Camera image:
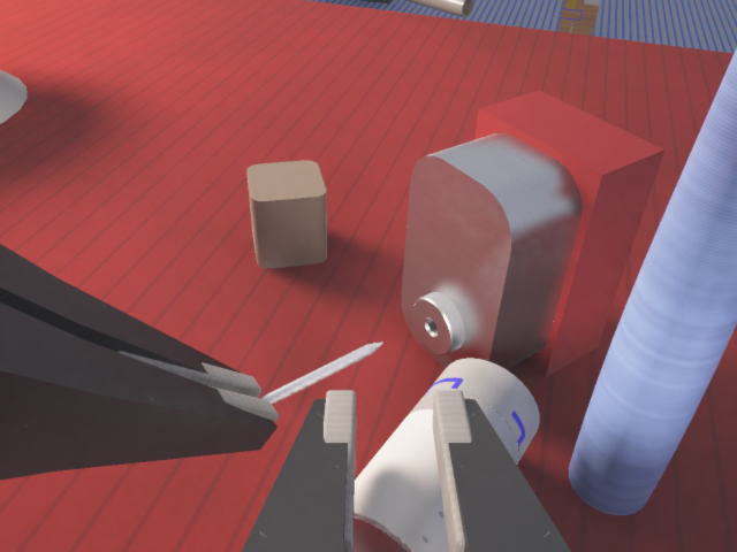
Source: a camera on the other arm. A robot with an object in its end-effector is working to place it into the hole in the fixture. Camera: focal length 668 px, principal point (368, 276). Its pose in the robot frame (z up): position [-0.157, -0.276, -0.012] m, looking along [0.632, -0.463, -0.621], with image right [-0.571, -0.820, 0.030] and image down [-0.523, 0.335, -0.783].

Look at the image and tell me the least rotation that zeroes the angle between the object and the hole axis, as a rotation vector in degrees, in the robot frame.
[2, 0, 0]

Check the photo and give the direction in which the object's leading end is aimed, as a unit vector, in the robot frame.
[0.00, -1.00, 0.04]

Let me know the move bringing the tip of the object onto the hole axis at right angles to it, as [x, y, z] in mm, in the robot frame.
[-1.9, 0.0, -0.3]

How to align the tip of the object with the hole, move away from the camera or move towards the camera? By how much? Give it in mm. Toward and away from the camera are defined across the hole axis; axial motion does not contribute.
1.0 mm towards

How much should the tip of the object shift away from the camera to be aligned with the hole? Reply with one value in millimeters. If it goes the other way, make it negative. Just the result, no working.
-1.0

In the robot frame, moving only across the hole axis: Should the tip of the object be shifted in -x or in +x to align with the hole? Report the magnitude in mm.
1.9 mm -x

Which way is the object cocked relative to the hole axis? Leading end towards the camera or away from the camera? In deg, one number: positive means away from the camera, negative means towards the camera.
-2

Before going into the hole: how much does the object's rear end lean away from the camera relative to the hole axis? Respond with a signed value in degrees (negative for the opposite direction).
2

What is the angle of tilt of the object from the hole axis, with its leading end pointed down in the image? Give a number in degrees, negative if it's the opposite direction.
-1
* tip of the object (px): (382, 342)
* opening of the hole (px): (431, 327)
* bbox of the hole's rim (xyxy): [426, 319, 436, 334]
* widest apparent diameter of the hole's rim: 16 px
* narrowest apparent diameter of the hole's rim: 8 px
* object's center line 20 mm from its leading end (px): (315, 376)
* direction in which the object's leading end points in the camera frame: [0.82, -0.37, 0.44]
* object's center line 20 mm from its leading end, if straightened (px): (315, 374)
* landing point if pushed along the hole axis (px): (426, 322)
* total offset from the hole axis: 1.9 mm
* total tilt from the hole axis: 2°
